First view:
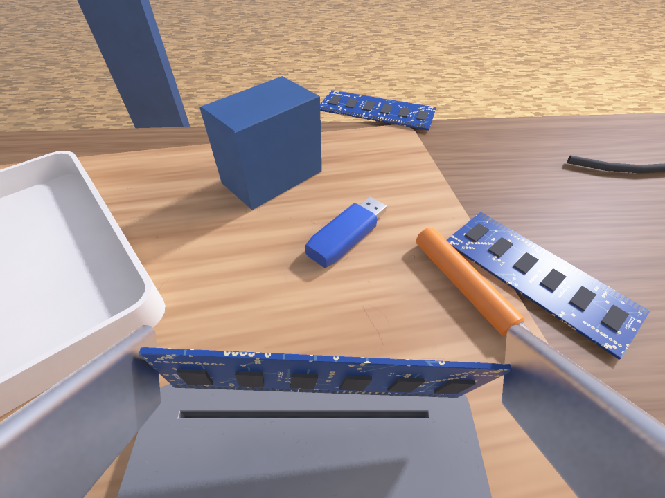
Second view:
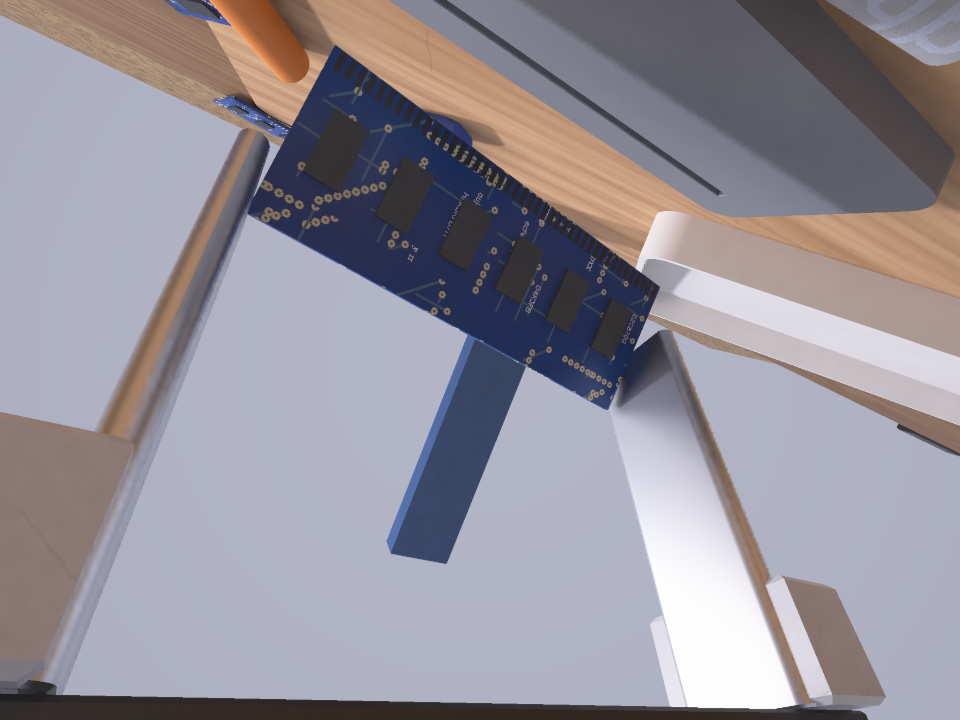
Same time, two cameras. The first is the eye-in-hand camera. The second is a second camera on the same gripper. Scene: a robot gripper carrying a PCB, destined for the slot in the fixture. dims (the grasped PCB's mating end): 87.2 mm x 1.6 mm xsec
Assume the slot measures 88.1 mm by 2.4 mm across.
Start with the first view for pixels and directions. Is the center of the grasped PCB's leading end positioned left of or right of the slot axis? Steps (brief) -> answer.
Leading end at (321, 390), slot at (303, 414)
Gap along the axis ≈ 21.8 mm
Pushed straight in, it lands at (322, 412)
Its miss has a component of 19.1 px right
Scale that way ≈ 2.85 px/mm
Offset = 19.1 / 2.85 = 6.7 mm
Final answer: right

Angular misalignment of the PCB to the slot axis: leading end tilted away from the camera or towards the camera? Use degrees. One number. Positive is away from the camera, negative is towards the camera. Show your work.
Leading end at (321, 390)
30 mm back along its center line: (333, 363)
If it were straight, that would be at (318, 346)
The difference has a component of 17.8 px towards the camera
At about 3.89 px/mm, that's 17.8 / 3.89 = 4.6 mm
Its tail end leans asin(4.6 / 30) = 9° that way, so its leading end points away from the camera
Final answer: 9
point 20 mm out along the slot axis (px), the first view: (299, 394)
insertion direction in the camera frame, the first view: [0.00, 0.66, 0.76]
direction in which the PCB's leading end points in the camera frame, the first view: [-0.12, 0.54, 0.83]
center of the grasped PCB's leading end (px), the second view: (524, 187)
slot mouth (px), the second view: (589, 103)
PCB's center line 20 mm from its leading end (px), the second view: (485, 270)
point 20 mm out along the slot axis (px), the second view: (554, 193)
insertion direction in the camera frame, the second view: [0.37, -0.93, -0.06]
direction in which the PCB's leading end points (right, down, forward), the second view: [0.41, -0.90, 0.11]
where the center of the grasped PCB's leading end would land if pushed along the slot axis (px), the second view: (563, 87)
